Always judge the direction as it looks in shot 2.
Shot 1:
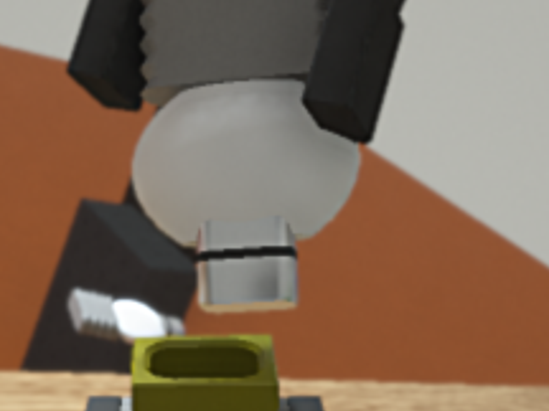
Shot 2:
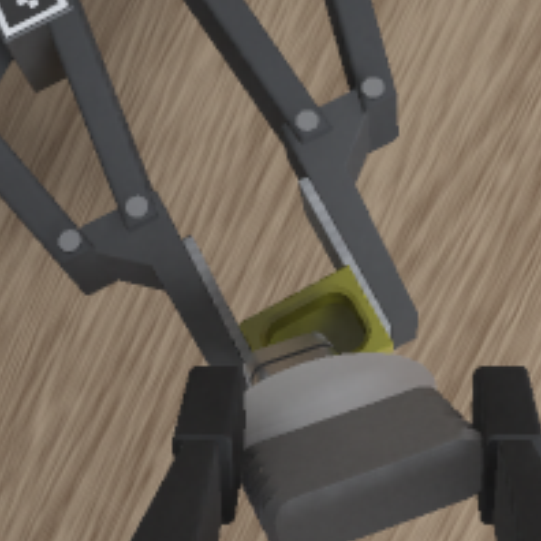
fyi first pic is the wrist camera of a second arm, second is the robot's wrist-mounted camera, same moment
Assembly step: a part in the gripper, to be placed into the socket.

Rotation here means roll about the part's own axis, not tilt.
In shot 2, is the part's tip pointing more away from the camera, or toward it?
Away
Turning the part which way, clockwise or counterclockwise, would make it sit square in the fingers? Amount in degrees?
14 degrees clockwise
